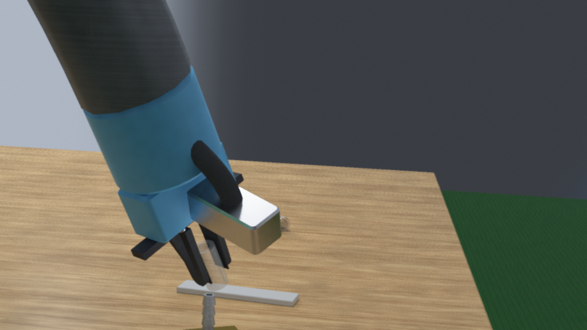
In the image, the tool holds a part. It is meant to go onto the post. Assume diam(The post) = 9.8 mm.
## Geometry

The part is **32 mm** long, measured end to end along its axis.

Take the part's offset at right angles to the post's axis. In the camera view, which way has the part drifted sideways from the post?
To the right

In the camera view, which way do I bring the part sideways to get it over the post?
To the left

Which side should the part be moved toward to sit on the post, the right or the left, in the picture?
left

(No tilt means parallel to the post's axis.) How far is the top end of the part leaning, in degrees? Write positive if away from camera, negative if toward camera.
-20°

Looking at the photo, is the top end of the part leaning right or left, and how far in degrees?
Left, 20°

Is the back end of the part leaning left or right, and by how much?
Left, 20°

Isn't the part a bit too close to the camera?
Yes

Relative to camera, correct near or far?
Far

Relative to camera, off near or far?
Near
